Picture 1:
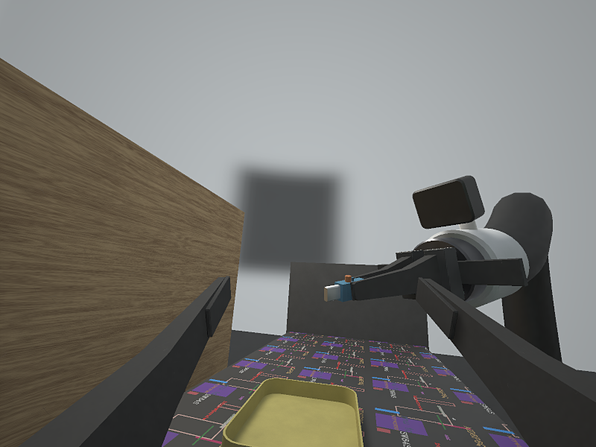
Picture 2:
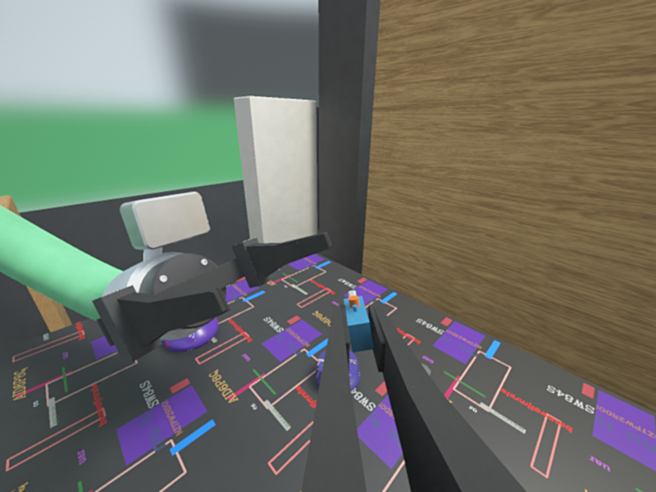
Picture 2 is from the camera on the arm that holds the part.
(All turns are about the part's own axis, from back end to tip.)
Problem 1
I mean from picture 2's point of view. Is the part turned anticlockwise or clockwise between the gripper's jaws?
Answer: anticlockwise
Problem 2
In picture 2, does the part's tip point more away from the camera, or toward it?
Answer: away
